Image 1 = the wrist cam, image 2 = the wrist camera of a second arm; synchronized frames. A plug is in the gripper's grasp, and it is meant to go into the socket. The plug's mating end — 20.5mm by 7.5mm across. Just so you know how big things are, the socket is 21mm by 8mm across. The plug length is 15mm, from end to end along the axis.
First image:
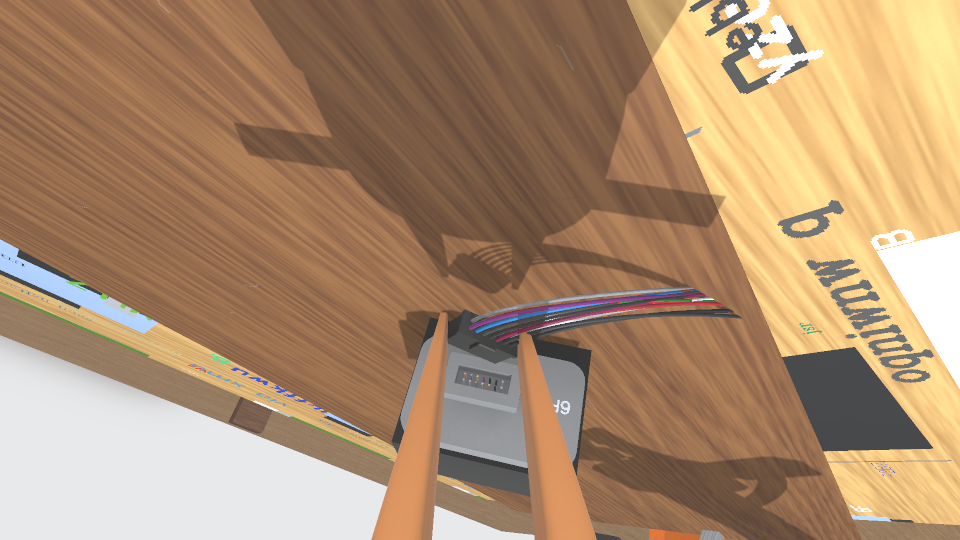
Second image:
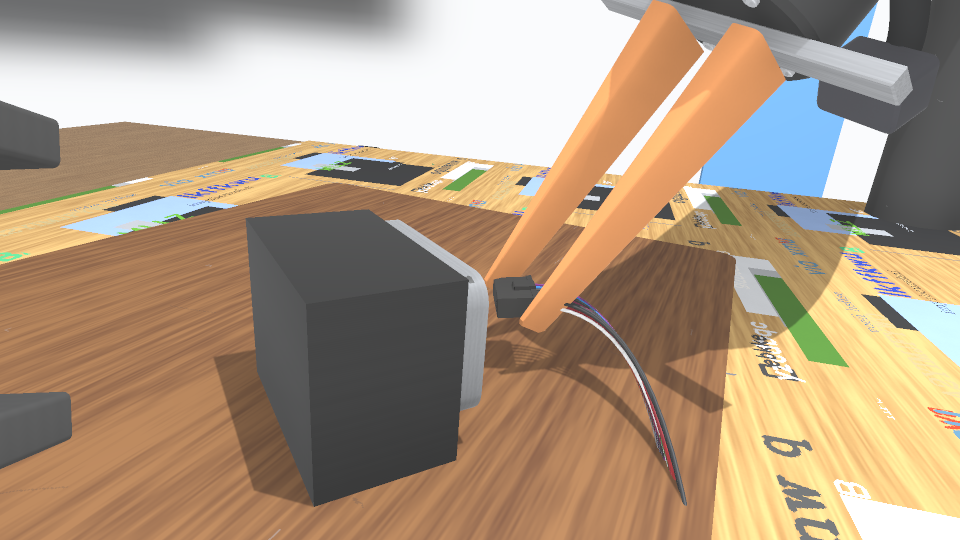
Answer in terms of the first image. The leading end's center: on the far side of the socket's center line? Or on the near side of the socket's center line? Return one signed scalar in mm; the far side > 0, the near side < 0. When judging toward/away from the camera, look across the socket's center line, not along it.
3.1
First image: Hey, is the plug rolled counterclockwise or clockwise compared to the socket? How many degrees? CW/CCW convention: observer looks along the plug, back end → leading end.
1° clockwise
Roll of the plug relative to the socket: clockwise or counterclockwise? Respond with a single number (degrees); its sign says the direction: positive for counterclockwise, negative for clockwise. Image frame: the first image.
-1
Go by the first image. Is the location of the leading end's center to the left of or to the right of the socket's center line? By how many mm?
4.0 mm left
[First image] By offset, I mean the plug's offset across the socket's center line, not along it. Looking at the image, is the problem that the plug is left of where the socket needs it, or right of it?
It's left of it.
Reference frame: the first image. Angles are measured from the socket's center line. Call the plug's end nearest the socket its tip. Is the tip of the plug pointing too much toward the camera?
No
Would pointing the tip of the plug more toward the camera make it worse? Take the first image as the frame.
No
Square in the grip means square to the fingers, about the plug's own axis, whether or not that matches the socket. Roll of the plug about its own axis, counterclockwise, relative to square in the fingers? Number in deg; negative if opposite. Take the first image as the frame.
-17
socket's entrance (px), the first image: (483, 379)
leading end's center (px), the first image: (472, 343)
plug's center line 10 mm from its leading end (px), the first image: (484, 336)
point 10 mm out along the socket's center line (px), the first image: (483, 369)
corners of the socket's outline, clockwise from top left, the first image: (459, 364), (511, 375), (507, 394), (454, 382)
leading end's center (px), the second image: (495, 297)
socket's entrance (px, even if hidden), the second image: (439, 307)
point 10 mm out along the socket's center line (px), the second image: (464, 302)
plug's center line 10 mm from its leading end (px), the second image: (521, 296)
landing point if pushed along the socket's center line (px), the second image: (432, 307)
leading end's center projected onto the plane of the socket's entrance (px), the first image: (472, 371)
